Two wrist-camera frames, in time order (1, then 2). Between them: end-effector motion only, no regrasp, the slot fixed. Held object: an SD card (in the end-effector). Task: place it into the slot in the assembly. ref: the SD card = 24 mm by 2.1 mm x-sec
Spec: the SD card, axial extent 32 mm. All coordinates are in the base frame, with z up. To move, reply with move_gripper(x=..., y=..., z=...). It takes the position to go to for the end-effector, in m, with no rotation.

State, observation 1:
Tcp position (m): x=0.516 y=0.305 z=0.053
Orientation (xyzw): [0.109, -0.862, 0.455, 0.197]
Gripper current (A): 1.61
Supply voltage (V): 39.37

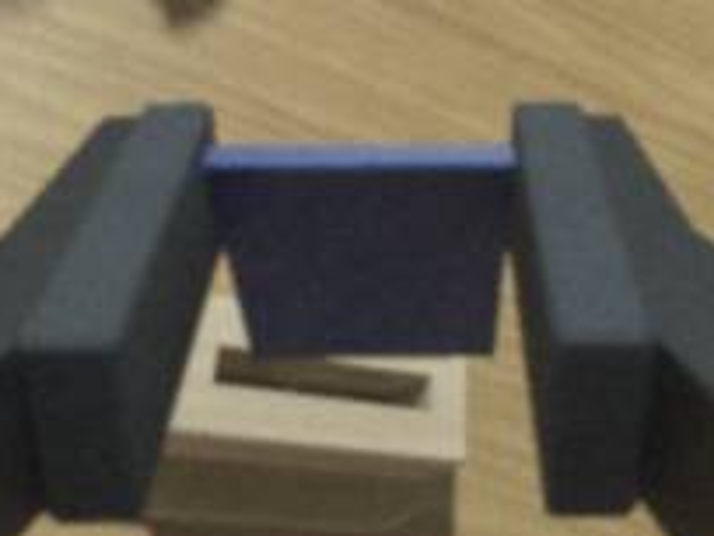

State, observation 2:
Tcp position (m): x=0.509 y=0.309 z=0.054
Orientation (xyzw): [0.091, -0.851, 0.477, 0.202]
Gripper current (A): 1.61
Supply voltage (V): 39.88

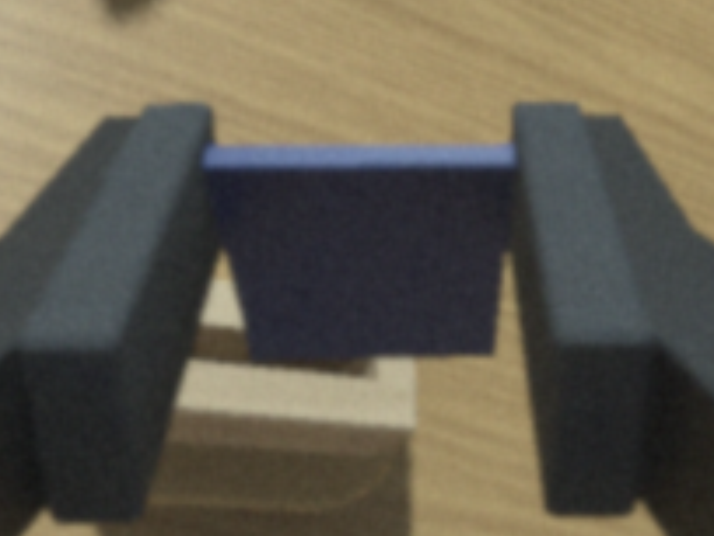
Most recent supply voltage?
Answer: 39.88 V
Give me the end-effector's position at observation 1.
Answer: x=0.516 y=0.305 z=0.053
